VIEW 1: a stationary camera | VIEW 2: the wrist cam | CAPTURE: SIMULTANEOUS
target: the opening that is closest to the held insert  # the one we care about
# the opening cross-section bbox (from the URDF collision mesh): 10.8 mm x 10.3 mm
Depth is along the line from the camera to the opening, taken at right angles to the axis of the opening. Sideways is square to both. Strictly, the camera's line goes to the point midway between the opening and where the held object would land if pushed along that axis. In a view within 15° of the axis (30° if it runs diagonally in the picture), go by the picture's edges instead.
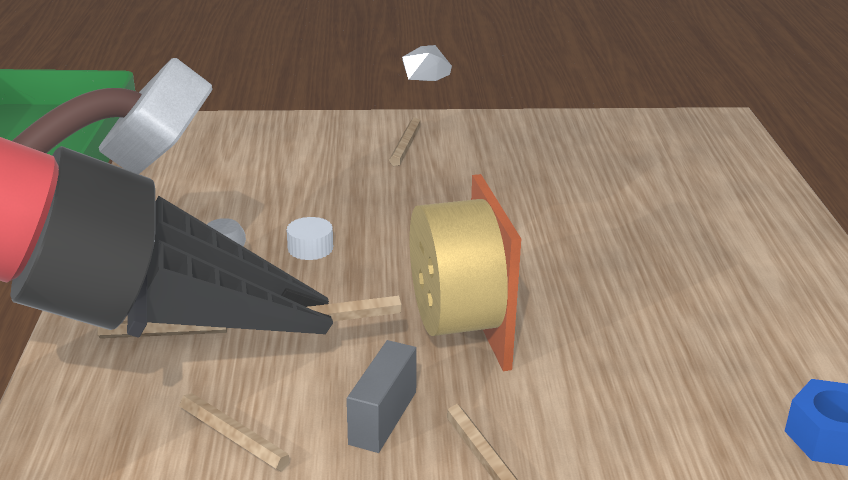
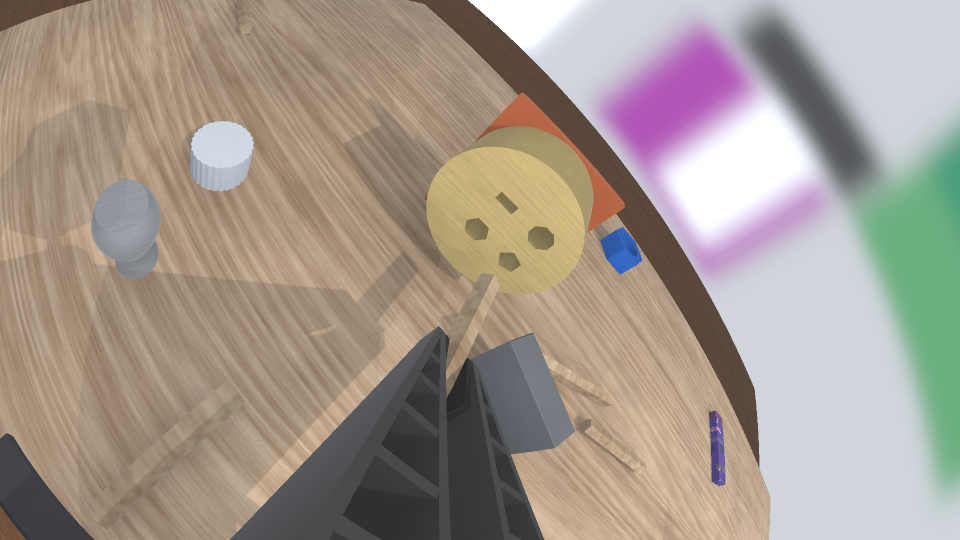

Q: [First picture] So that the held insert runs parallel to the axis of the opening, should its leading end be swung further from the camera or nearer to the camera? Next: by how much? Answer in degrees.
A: 3° nearer

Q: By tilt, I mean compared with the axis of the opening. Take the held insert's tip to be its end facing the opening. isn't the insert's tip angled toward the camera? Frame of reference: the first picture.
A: no

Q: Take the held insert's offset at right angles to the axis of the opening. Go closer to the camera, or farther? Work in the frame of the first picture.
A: Closer.

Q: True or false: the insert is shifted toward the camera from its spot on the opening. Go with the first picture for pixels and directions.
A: False

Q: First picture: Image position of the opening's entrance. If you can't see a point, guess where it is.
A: [430, 299]

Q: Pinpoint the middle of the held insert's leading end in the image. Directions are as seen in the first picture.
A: [399, 304]

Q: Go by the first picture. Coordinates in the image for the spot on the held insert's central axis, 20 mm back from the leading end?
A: [362, 308]

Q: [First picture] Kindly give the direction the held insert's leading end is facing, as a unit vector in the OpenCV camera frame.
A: [0.96, -0.10, 0.25]

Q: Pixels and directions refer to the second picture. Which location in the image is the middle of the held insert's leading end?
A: [488, 281]

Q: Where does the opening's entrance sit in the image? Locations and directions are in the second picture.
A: [508, 261]

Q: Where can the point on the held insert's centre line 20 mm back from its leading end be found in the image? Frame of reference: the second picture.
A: [472, 314]

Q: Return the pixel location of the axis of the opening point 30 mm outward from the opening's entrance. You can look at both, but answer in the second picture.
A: [484, 305]

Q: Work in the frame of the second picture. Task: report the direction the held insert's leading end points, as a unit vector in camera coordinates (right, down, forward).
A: [0.32, -0.58, 0.75]

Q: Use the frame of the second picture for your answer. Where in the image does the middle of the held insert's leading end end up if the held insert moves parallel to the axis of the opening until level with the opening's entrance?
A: [501, 259]

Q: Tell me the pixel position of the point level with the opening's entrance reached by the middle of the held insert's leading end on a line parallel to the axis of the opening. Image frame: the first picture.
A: [428, 300]
